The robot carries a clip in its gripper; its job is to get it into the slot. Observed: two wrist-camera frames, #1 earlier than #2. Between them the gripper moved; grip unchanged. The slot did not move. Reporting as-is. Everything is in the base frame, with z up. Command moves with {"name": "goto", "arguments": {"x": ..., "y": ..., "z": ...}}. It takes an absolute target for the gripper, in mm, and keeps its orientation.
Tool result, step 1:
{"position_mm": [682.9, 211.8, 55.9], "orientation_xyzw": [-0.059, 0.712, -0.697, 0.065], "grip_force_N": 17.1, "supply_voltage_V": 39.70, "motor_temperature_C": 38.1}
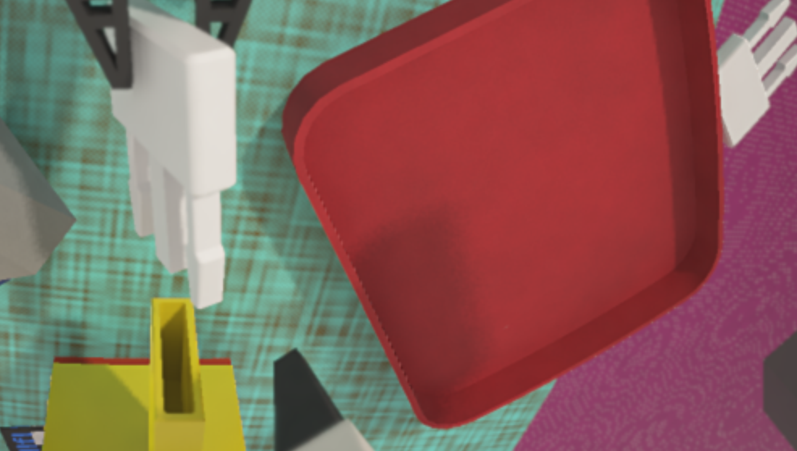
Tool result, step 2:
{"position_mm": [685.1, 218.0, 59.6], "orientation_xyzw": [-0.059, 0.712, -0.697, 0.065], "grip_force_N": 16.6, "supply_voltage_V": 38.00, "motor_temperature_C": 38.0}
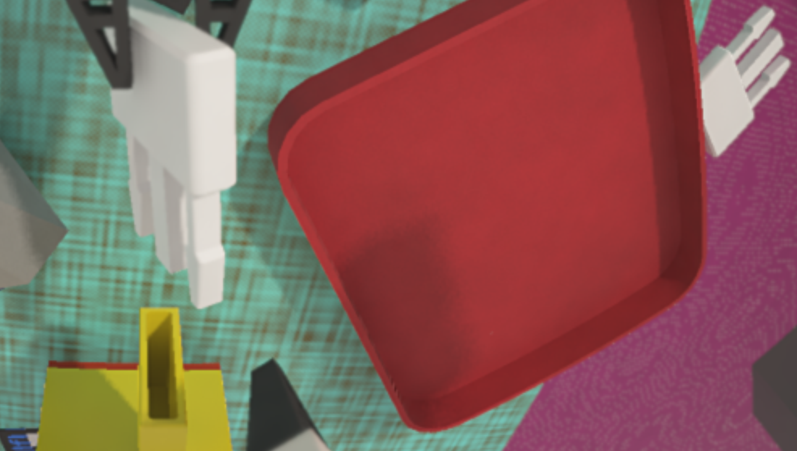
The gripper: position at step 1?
[682.9, 211.8, 55.9]
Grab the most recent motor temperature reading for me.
38.0 C
